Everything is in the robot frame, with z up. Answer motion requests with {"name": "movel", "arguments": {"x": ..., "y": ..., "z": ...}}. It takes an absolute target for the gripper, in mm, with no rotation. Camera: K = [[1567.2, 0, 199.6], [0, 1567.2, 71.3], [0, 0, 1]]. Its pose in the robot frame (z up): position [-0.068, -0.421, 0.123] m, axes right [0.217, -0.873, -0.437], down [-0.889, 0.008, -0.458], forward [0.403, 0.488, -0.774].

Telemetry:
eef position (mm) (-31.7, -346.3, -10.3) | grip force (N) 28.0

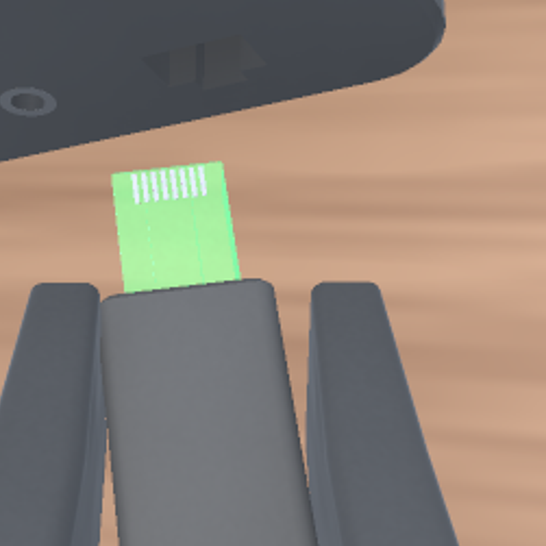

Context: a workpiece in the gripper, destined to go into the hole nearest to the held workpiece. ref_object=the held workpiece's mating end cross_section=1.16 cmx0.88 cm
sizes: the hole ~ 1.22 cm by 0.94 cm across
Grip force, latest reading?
28.0 N
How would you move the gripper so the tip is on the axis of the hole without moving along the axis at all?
{"name": "movel", "arguments": {"x": -30.9, "y": -349.7, "z": -11.4}}
